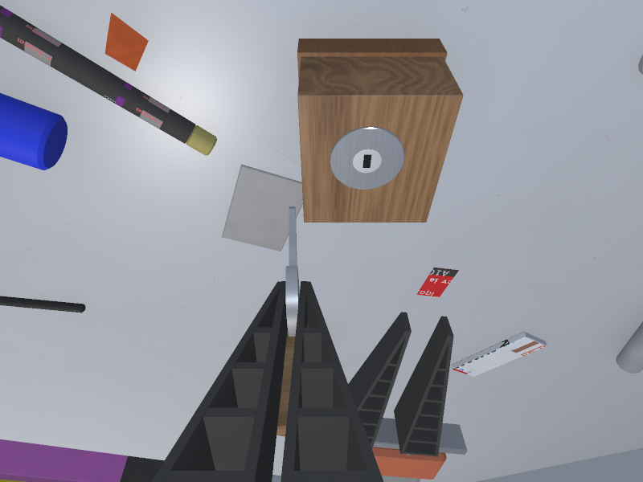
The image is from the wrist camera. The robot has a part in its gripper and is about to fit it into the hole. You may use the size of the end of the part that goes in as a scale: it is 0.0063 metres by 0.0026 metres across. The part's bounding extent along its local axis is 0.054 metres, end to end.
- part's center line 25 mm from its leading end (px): [292, 255]
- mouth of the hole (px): [367, 161]
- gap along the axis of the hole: 23 mm

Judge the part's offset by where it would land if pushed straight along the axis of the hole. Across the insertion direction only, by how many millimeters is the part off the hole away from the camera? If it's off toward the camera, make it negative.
+5 mm

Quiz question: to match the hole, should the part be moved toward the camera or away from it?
Toward it
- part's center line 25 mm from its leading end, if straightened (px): [288, 256]
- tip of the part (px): [292, 208]

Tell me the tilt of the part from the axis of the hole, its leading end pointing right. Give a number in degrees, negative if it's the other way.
-4
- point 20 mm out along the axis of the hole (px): [371, 191]
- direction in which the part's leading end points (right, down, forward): [-0.06, -0.73, 0.68]

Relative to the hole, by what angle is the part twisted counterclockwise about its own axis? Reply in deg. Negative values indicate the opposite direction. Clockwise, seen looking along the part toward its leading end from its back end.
0
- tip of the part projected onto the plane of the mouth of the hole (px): [295, 172]
